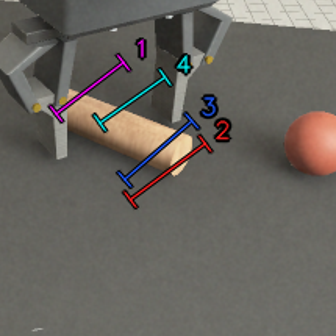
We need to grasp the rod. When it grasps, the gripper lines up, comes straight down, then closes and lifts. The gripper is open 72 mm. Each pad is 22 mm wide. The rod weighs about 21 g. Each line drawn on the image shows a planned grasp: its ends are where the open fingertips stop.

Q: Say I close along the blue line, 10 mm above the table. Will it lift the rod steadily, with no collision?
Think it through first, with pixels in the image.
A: Open fingertips: [124, 179] and [191, 121]
Way in: clear.
The fingers overlap it by 13 mm from their tips.
Width at the pads: 22 mm
Once gripped, the pads press on it head-on.
Weight: about 21 g
Center of mass: [118, 129], 28 mm horizontally from the middle of where it's gripped
The pads can hold that.
Answer: Yes
